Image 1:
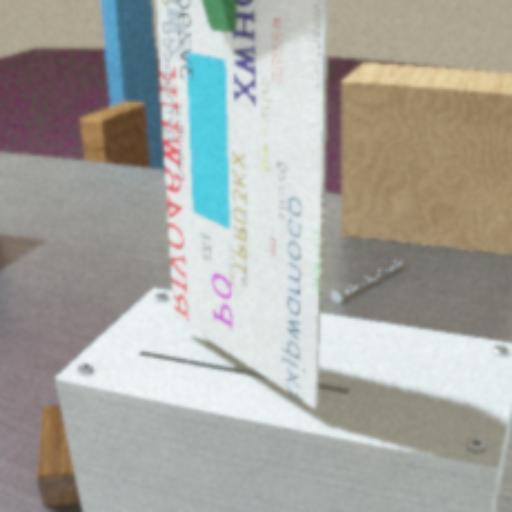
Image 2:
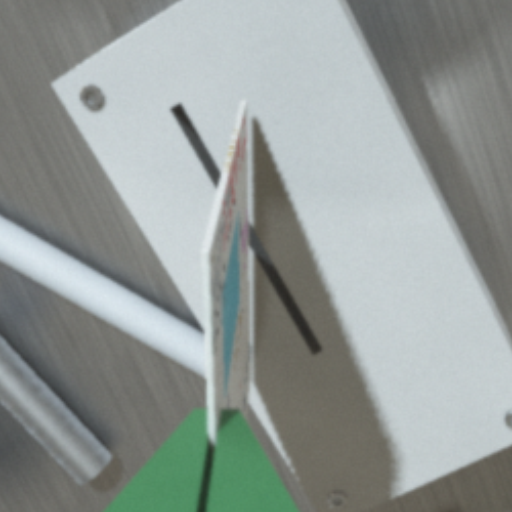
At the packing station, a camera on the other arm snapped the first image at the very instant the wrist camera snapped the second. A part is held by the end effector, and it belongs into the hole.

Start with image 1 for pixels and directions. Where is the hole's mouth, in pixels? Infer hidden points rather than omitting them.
(239, 371)
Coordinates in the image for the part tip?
(239, 358)
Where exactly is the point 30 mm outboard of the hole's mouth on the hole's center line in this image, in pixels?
(232, 258)
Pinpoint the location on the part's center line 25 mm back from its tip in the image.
(237, 263)
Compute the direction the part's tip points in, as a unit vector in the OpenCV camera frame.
[0.01, 0.86, 0.51]
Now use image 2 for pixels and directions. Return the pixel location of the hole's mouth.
(250, 235)
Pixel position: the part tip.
(246, 247)
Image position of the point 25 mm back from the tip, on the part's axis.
(239, 292)
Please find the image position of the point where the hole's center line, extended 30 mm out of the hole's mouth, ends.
(239, 285)
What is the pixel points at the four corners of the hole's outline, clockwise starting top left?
(169, 108), (180, 102), (323, 350), (313, 355)
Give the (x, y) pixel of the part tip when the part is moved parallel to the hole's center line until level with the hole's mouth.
(247, 240)
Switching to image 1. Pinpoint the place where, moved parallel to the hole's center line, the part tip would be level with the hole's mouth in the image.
(240, 373)
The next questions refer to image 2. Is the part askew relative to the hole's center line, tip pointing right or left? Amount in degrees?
1.3° left
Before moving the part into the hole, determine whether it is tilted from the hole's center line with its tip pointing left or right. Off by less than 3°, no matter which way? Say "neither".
neither
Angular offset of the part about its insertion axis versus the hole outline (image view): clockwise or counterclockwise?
clockwise
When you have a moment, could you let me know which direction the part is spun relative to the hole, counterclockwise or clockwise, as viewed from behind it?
Clockwise
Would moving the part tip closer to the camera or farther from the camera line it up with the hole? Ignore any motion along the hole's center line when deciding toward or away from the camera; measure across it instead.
Closer
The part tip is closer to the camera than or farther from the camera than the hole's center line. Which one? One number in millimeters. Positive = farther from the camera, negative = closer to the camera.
1.1
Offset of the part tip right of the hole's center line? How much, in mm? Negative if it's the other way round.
-0.2
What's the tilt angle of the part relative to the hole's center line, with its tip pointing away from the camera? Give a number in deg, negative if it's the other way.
-0.9
